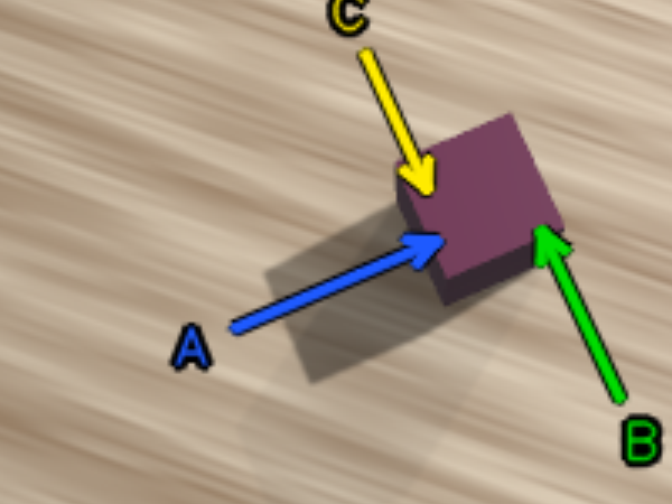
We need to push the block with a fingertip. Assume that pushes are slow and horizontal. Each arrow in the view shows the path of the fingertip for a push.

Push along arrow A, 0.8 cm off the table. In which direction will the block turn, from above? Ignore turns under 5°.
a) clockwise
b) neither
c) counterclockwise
b
